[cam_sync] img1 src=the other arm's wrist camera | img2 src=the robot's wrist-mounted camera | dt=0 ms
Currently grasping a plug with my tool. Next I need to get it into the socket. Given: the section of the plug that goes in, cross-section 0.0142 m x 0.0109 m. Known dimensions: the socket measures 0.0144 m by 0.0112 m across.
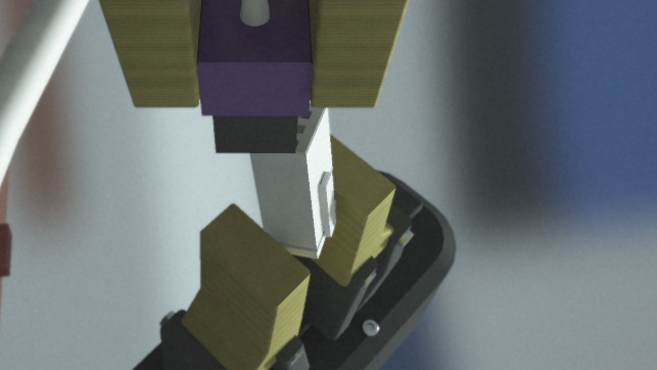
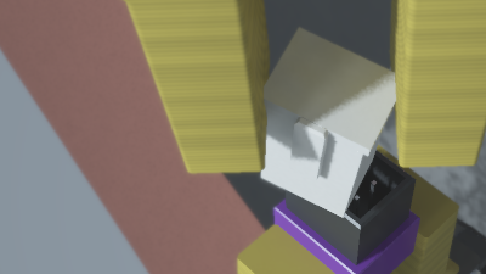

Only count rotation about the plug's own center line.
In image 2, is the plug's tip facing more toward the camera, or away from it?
away
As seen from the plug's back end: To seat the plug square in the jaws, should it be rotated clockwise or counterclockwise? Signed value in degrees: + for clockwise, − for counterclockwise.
-27
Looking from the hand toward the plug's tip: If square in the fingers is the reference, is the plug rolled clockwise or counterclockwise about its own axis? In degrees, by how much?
27 degrees clockwise
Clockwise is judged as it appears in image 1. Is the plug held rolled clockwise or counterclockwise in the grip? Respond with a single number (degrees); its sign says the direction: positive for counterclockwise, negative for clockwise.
27
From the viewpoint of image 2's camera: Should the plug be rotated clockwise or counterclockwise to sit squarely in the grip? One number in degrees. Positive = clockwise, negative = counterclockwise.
-27
